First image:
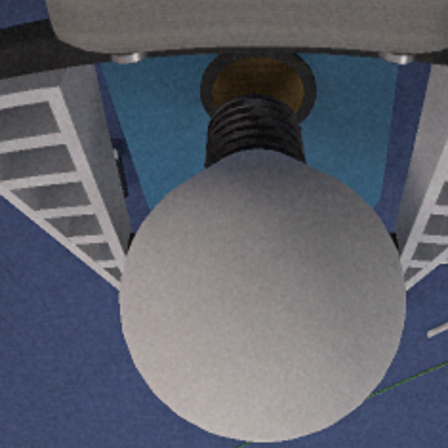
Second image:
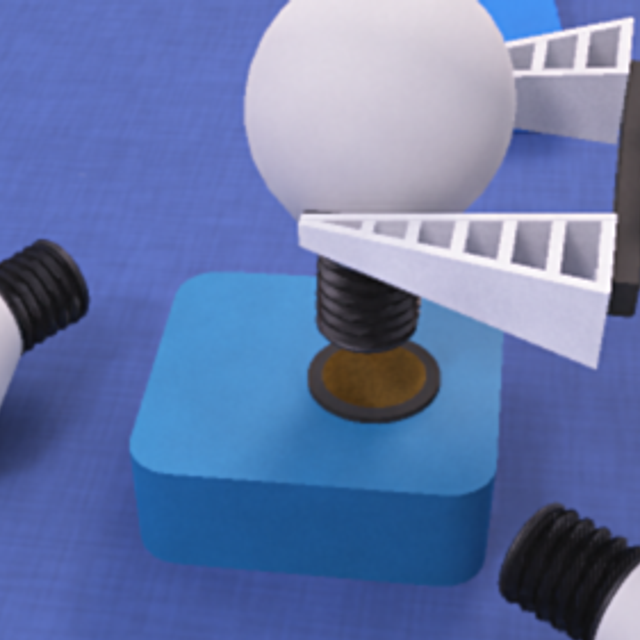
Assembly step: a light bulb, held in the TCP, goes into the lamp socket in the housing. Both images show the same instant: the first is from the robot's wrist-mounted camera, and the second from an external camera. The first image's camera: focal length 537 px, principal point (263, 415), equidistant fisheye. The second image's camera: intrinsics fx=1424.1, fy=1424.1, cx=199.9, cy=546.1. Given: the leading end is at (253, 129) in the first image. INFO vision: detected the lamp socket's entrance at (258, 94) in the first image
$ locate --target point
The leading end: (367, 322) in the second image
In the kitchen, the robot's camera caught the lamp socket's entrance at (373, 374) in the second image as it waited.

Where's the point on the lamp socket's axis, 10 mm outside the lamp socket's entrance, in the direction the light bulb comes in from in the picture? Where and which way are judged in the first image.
(258, 112)
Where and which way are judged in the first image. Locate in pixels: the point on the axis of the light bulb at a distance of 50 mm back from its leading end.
(260, 264)
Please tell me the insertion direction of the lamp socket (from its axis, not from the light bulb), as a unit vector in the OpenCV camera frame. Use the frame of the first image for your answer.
[0.00, -0.93, 0.38]
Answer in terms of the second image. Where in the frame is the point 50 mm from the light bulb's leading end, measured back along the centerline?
(376, 146)
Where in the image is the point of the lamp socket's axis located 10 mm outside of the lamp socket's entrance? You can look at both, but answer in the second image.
(374, 342)
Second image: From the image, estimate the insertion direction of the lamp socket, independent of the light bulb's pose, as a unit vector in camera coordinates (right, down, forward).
[0.06, 0.70, 0.72]
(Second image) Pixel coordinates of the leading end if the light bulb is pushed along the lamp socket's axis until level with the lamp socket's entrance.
(365, 370)
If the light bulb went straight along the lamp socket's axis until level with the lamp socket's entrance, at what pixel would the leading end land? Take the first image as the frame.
(254, 100)
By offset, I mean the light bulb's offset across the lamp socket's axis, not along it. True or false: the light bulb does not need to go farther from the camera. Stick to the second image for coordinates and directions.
True
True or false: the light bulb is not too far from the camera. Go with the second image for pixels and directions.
False
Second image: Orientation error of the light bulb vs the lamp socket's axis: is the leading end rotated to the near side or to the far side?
far side
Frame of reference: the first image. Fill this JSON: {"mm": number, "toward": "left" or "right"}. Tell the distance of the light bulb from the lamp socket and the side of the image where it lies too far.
{"mm": 1.2, "toward": "left"}
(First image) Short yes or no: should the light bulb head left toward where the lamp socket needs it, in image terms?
No
